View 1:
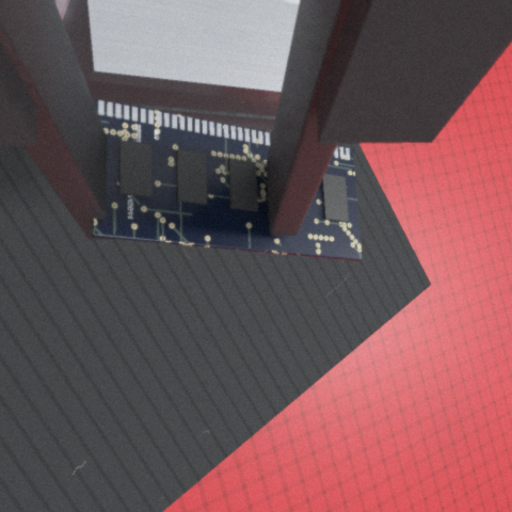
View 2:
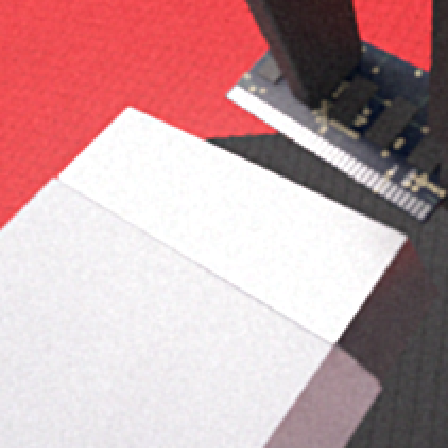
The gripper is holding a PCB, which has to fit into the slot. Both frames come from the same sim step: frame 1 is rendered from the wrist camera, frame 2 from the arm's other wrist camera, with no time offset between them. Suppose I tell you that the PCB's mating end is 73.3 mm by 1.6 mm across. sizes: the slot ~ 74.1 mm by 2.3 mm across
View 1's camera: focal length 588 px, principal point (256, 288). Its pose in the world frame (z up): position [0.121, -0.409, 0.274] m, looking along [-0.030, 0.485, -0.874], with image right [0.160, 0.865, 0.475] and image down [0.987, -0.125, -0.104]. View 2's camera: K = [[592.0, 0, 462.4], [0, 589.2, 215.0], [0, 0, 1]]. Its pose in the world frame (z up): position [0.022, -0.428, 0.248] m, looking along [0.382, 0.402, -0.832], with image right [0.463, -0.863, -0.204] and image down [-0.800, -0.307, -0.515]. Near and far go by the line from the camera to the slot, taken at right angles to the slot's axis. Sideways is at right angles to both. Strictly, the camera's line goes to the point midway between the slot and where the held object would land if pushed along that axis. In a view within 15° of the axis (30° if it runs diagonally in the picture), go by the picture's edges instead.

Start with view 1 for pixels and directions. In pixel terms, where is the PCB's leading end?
(236, 127)
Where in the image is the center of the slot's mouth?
(228, 113)
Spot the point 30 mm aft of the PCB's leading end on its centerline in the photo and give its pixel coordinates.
(240, 236)
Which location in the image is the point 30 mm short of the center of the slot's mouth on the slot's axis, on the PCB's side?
(239, 214)
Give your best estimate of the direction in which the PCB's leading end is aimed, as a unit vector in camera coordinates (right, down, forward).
[-0.04, -0.98, 0.21]
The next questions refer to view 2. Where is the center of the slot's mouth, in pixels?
(298, 209)
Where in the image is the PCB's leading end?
(314, 153)
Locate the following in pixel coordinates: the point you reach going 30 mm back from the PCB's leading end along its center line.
(389, 66)
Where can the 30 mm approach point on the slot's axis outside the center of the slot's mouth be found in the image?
(362, 129)
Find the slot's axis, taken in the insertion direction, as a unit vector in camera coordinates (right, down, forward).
[-0.51, 0.78, -0.36]
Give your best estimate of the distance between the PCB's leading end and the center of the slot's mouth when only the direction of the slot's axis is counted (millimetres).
10.2 mm
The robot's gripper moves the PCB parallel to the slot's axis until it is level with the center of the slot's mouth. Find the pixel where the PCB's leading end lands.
(288, 184)
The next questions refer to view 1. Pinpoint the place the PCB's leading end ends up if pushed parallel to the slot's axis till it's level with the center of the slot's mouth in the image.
(232, 89)
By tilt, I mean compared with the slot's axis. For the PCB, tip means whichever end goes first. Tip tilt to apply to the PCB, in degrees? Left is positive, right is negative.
+3.8°
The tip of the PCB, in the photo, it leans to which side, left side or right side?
right
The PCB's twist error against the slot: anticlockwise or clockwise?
The twist error is anticlockwise.
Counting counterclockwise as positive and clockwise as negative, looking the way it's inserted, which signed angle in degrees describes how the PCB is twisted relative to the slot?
1.8°
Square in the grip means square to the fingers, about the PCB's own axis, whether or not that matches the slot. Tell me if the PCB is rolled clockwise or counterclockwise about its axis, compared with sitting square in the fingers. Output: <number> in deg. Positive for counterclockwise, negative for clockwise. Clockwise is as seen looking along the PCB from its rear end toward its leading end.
-22.1
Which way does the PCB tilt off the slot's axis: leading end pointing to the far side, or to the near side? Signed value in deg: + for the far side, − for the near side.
8.7
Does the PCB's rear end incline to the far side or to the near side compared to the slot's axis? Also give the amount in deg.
Near side, 8.7°
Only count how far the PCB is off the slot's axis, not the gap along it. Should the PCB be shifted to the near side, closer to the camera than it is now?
No
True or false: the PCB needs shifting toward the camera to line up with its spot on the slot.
False
